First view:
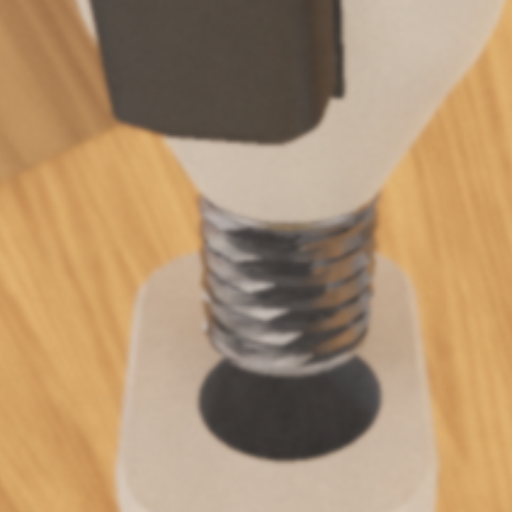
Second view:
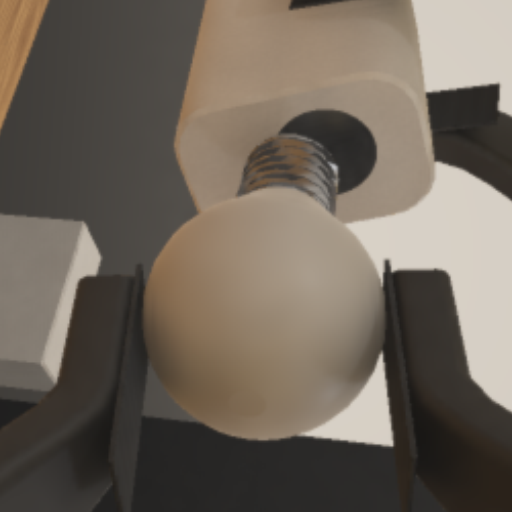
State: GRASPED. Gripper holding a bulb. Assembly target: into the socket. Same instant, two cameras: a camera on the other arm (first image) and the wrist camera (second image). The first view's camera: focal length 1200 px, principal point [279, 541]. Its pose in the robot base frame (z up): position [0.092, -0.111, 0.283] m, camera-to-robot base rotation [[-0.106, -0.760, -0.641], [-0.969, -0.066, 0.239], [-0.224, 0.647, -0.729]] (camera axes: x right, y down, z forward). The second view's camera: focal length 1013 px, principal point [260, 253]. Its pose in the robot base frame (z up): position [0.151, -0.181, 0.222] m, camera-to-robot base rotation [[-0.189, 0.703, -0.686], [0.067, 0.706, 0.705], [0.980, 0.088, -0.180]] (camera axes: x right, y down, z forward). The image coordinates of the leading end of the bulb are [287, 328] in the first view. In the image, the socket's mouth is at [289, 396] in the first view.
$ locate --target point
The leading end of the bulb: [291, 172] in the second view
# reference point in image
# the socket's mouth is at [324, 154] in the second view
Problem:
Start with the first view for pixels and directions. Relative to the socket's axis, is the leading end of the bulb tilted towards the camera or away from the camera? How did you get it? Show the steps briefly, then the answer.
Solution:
Leading end at [287, 328]
10 mm back along its center line: [288, 220]
If it were straight, that would be at [282, 225]
The difference has a component of 4.6 px away from the camera
At about 7.61 px/mm, that's 4.6 / 7.61 = 0.6 mm
Its rear end leans asin(0.6 / 10) = 3° that way, so its leading end points towards the camera
Final answer: Towards
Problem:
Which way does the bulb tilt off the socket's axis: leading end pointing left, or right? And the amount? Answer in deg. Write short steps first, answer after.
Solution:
Leading end at [287, 328]
10 mm back along its center line: [288, 220]
If it were straight, that would be at [282, 225]
The difference has a component of 5.9 px right
At about 13.09 px/mm, that's 5.9 / 13.09 = 0.5 mm
Its rear end leans asin(0.5 / 10) = 3° that way, so its leading end points left
Final answer: 3° left
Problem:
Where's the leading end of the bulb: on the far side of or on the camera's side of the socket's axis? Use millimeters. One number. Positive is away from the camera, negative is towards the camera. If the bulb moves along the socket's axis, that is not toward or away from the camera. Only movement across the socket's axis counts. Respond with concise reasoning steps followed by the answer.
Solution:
The first view: leading end at [287, 328], socket at [289, 396]
The second view: leading end at [291, 172], socket at [324, 154]
Let g be the gap along the axis, d the offset away from the first view's camera, and s the offset to the right in the first view
s ≈ 0.0 mm
In the first view it looks 5.5 mm out along the axis: 0.74 g + 0.67 d = 5.5
In the second view it looks -4.7 mm across the axis (right is positive): -0.96 d - 0.27 s = -4.7
Solving: g = 3.0 mm, d = 4.9 mm
Final answer: 4.9
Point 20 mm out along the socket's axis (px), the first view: [280, 180]
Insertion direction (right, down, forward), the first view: [0.04, 0.65, 0.75]
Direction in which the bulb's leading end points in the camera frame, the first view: [0.00, 0.70, 0.71]
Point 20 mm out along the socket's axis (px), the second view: [323, 240]
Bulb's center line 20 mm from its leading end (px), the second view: [275, 258]
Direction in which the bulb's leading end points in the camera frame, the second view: [0.13, -0.61, 0.78]
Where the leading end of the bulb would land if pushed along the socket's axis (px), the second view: [292, 160]
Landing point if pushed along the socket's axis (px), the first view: [288, 357]
